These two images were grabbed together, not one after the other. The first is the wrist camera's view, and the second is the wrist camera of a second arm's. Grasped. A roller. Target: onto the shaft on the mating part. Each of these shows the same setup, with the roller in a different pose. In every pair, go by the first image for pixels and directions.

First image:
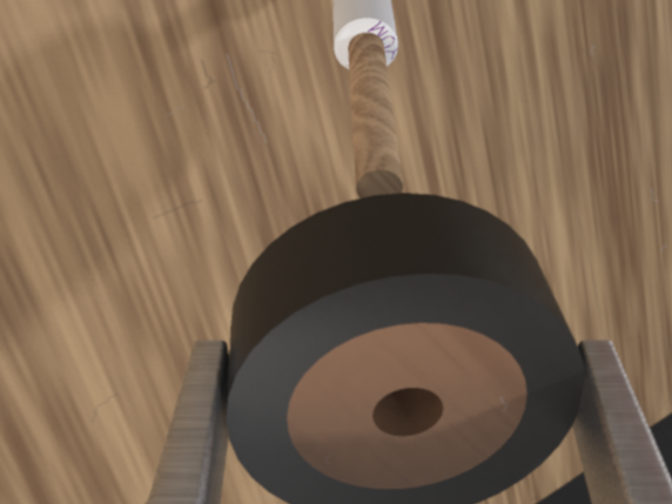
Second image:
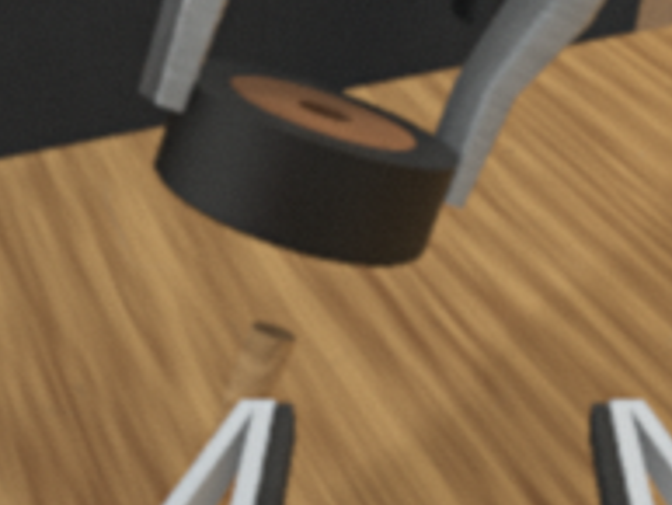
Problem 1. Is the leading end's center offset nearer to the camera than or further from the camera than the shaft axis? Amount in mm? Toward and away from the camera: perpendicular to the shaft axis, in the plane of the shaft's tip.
9.8 mm further
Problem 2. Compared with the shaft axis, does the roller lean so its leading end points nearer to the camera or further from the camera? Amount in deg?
6° further
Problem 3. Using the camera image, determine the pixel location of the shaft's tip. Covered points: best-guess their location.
(379, 187)

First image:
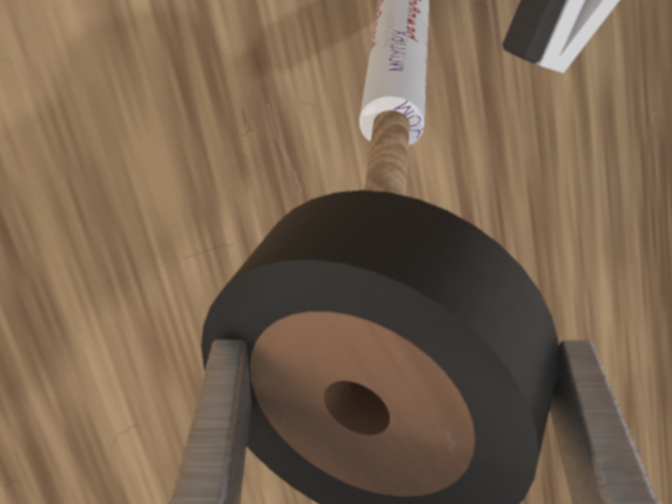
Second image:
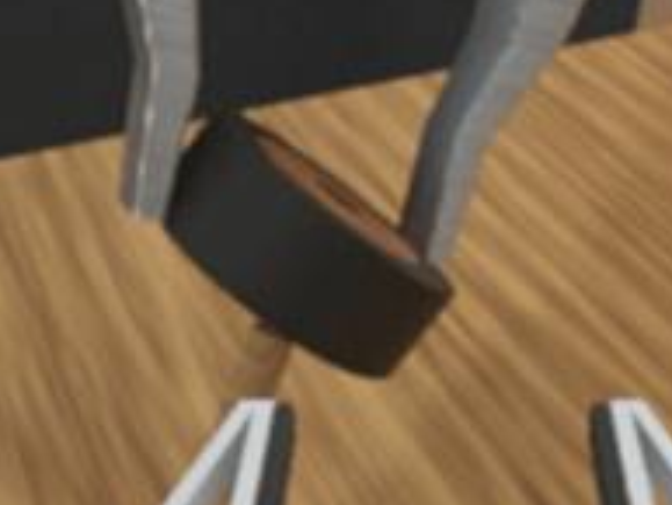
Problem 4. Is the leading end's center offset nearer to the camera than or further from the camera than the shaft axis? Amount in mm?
1.6 mm nearer
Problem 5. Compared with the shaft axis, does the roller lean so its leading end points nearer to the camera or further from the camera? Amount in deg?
6° further
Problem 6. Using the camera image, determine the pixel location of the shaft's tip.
(375, 288)

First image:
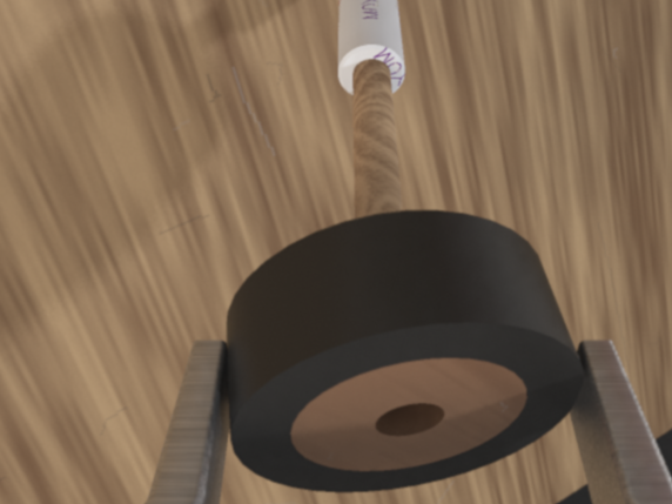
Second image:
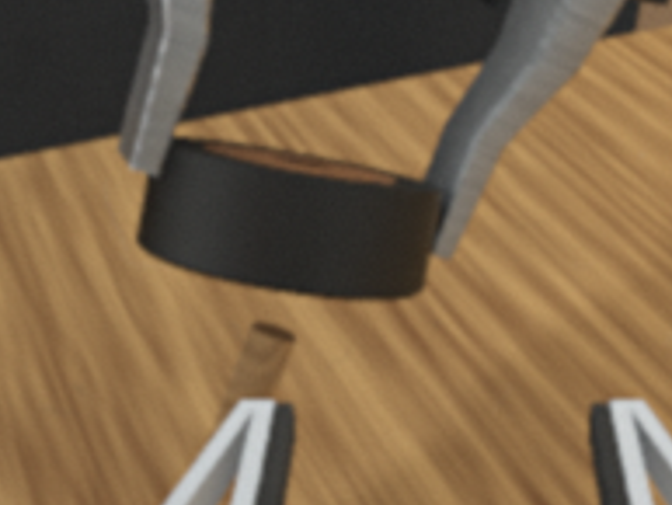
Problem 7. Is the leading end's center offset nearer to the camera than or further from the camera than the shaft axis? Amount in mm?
4.6 mm further
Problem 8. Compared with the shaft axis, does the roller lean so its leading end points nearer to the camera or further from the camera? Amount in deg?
7° nearer
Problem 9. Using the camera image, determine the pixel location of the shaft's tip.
(379, 239)
